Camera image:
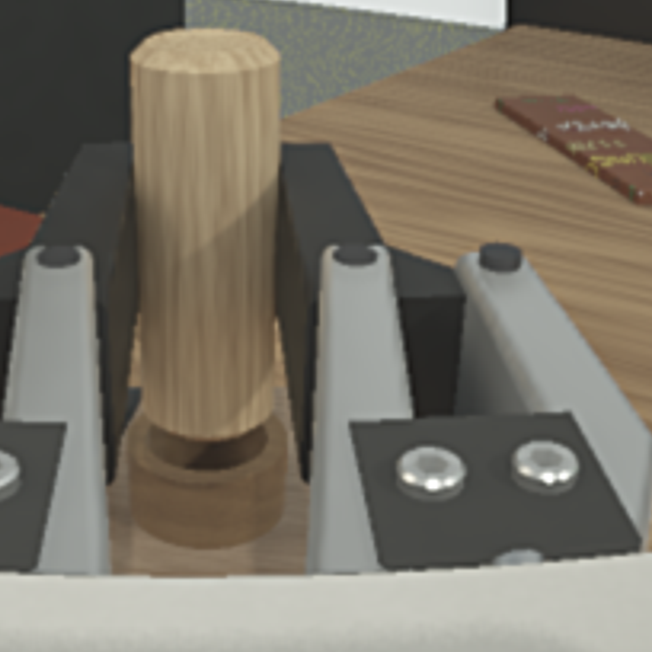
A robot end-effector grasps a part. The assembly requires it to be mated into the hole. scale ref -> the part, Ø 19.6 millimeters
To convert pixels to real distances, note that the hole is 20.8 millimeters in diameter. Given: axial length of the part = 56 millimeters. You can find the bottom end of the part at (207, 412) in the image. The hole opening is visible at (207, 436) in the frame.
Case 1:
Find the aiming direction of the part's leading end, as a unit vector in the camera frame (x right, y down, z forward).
[0.01, 0.95, 0.32]

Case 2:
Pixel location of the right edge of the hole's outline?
(268, 436)

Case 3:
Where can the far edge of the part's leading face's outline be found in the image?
(207, 386)

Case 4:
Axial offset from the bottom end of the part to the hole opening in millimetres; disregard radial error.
14.9 mm

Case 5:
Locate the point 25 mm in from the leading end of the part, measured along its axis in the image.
(207, 260)

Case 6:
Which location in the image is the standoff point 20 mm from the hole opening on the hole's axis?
(206, 333)

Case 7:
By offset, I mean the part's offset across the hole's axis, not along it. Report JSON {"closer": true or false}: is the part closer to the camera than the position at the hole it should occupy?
{"closer": true}

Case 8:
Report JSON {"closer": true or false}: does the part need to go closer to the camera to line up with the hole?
{"closer": false}

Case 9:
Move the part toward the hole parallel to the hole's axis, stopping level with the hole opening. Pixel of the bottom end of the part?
(208, 492)
